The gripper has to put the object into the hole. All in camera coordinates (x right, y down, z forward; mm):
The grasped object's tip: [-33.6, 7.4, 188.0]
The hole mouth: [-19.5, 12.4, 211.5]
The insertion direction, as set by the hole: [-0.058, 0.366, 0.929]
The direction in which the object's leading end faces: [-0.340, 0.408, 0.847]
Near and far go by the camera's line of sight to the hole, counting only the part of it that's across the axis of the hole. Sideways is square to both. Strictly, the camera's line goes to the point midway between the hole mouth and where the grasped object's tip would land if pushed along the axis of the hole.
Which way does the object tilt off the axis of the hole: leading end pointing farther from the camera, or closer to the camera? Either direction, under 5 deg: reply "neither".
neither
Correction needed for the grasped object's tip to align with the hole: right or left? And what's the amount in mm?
Right, 16.0 mm
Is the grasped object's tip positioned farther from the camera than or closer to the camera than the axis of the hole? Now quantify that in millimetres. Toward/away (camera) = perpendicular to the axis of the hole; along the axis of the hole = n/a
Closer, 0.2 mm
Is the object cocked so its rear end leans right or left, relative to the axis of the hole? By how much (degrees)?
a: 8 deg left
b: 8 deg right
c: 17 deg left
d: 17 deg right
d
